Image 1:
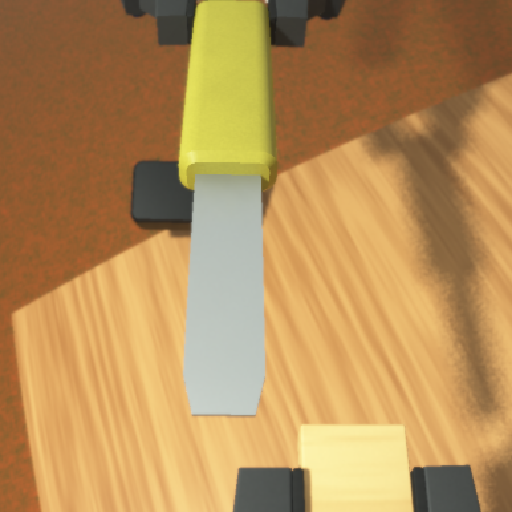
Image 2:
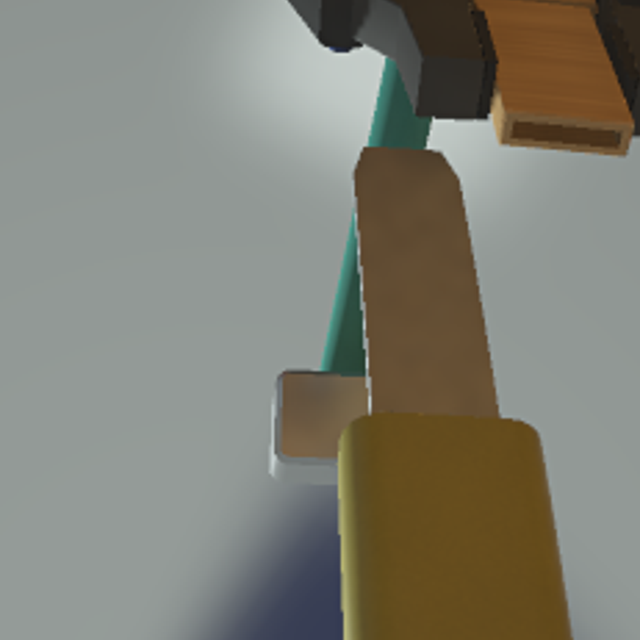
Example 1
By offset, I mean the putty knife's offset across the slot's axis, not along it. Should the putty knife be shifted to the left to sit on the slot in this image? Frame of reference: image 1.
No
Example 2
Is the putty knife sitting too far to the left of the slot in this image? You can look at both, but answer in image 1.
Yes
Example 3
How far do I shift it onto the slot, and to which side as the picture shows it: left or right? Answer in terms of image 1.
24.2 mm to the right
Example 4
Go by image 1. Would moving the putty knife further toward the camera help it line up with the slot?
No
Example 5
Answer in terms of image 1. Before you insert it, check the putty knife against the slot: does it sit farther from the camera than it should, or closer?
Closer
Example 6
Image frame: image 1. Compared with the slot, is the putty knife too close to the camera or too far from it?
Too close
